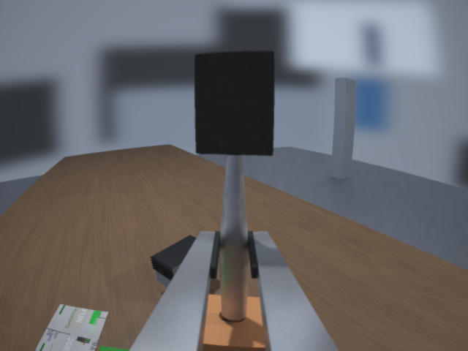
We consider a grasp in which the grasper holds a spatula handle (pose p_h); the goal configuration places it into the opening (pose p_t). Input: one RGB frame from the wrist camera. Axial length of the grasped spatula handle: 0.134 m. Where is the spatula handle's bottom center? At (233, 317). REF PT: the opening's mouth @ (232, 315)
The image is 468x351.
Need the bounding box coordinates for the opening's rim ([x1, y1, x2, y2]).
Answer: [219, 309, 245, 322]

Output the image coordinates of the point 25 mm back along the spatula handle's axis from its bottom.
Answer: (233, 288)

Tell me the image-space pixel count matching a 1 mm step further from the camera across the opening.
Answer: 1.2

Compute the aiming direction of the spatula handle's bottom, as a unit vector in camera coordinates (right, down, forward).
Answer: [0.00, 0.96, 0.27]

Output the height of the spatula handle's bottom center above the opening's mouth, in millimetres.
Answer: 1.1 mm

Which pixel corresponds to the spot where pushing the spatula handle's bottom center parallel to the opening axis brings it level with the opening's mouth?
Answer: (233, 318)

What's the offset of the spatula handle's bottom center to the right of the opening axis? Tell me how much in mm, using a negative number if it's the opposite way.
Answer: 0.9

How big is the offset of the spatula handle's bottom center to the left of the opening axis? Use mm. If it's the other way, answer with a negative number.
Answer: -0.9

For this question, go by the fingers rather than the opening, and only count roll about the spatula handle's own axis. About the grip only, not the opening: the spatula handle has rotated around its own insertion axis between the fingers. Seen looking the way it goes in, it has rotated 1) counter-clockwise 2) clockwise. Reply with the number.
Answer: 2

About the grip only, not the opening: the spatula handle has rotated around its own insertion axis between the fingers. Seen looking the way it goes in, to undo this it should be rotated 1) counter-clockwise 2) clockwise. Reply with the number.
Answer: 1

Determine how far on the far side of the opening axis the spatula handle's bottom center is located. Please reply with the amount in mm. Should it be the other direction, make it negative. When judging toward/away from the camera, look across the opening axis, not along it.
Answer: -2.5

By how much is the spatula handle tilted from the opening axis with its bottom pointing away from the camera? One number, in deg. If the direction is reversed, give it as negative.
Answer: 0
